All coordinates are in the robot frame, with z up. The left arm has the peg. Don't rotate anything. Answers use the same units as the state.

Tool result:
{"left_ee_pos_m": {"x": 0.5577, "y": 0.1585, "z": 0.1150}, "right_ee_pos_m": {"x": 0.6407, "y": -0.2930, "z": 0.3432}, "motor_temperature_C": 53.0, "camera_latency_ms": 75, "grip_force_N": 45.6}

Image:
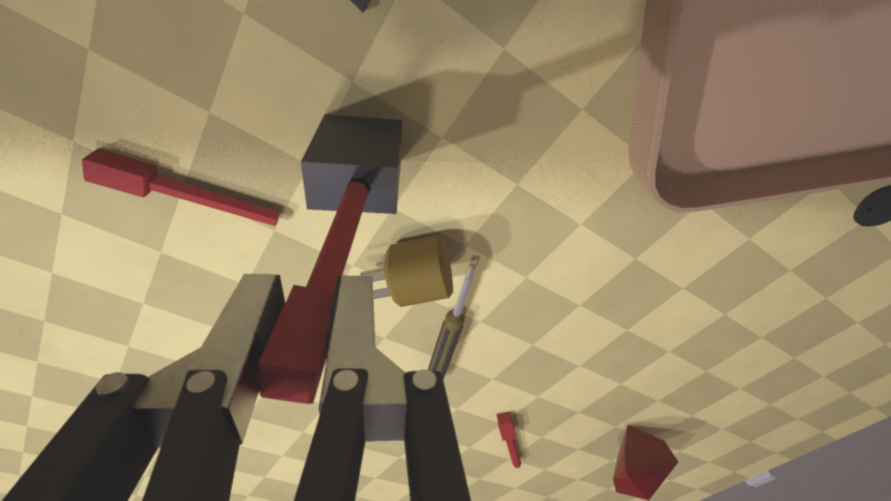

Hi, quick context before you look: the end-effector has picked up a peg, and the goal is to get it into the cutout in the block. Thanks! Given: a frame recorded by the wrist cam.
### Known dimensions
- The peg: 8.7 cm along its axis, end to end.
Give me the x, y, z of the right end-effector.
{"x": 0.6407, "y": -0.2930, "z": 0.3432}
